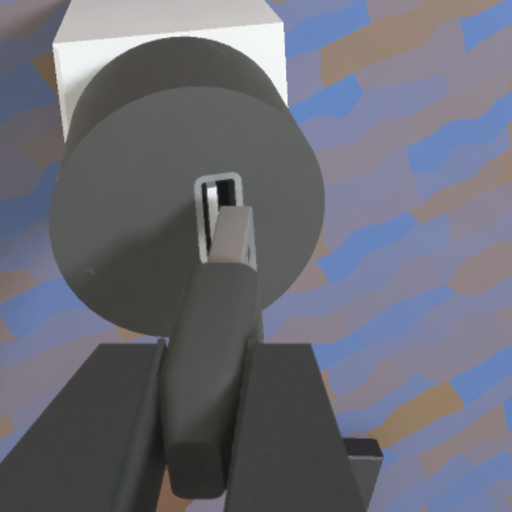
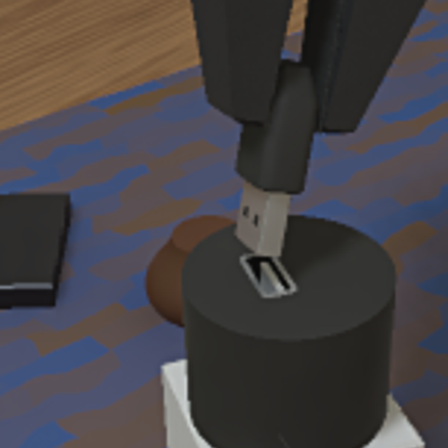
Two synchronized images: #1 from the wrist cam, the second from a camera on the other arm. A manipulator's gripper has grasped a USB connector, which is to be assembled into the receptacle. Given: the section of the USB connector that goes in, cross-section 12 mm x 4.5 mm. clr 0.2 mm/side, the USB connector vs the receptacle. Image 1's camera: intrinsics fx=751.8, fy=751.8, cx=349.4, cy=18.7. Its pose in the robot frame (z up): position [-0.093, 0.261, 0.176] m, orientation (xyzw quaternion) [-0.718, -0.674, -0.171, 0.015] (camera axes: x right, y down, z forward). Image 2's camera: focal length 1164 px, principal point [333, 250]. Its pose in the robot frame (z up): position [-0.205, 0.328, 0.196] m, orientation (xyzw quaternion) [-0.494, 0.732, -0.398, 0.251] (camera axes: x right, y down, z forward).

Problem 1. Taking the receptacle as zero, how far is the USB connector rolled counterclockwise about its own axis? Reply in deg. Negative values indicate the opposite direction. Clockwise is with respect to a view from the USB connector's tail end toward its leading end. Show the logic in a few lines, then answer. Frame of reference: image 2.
Across its leading end, its midline runs from [245, 246] to [268, 247]
Matched to the receptacle, that would run from [245, 246] to [268, 247]
So it's rolled about 0°
Answer: 0

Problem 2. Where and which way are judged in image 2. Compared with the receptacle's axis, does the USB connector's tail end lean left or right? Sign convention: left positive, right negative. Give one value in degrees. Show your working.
Leading end at [257, 246]
30 mm back along its center line: [285, 82]
If it were straight, that would be at [255, 96]
The difference has a component of 30.6 px right
At about 5.85 px/mm, that's 30.6 / 5.85 = 5.2 mm
Its tail end leans asin(5.2 / 30) = 10° that way, so its leading end points left
Answer: -10

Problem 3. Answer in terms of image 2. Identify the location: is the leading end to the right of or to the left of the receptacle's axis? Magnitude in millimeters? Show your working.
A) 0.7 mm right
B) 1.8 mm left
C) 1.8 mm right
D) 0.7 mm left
Leading end at [257, 246], receptacle at [267, 273]
Gap along the axis ≈ 6.3 mm
Pushed straight in, it lands at [257, 275]
Its miss has a component of 9.9 px left
Scale that way ≈ 5.42 px/mm
Offset = 9.9 / 5.42 = 1.8 mm
Answer: B

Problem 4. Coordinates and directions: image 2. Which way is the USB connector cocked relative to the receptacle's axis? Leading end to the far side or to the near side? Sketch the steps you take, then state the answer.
If it were straight, the USB connector would be seen about 56° from end-on
It's seen about 75° from end-on
Its tail end leans 75 - 56 = 19° to the far side, so its leading end points to the near side
Answer: near side
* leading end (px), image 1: [238, 238]
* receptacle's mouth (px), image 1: [220, 218]
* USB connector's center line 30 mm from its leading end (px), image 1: [201, 438]
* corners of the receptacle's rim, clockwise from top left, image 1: [200, 182], [234, 177], [239, 253], [207, 259]
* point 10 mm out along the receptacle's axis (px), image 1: [228, 252]
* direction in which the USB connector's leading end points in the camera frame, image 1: [0.00, -0.44, 0.90]
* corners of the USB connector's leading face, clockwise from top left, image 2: [234, 236], [257, 237], [280, 257], [257, 256]
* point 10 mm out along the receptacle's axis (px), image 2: [267, 228]
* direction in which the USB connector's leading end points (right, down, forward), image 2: [-0.18, 0.95, 0.26]
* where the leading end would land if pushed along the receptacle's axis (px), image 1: [233, 218]

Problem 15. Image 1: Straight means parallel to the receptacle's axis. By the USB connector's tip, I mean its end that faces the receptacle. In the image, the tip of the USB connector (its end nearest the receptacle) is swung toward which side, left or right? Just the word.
right

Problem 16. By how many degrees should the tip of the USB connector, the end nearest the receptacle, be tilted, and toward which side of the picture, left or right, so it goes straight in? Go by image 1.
17° to the left
